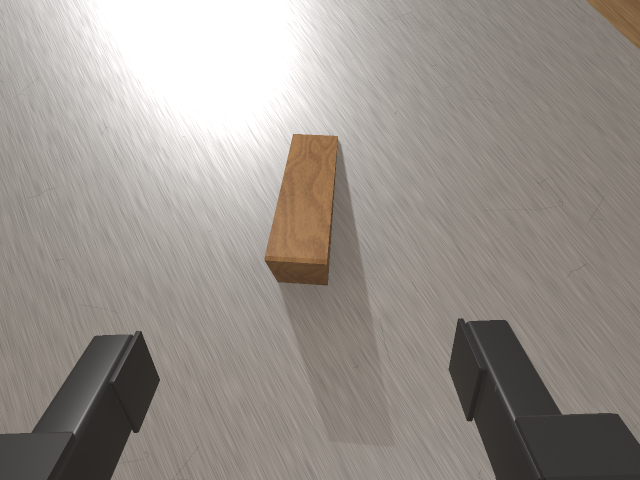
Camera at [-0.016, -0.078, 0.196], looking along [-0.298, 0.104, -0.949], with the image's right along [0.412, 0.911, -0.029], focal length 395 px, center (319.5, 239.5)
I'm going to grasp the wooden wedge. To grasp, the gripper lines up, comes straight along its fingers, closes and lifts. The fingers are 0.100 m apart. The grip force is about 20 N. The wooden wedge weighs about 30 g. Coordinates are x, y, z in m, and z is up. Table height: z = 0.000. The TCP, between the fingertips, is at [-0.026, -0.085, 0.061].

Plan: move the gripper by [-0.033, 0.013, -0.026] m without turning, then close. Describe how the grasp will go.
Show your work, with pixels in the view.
Open fingertips: [184, 270] and [420, 261]
Their height above the table: 0.034 m
Way in: clear.
The fingers overlap it by 0.006 m from their tips.
Width at the pads: 0.025 m
Once gripped, the pads press on it head-on.
Weight: about 30 g
Center of mass: [306, 217]
The pads can hold that.
Answer: It's held firmly, and lifts cleanly.

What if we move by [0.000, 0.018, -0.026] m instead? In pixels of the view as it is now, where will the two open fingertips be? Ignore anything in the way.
[223, 338] and [474, 328]

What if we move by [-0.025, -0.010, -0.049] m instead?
[161, 317] and [375, 309]

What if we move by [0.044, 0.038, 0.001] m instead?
[307, 437] and [635, 426]
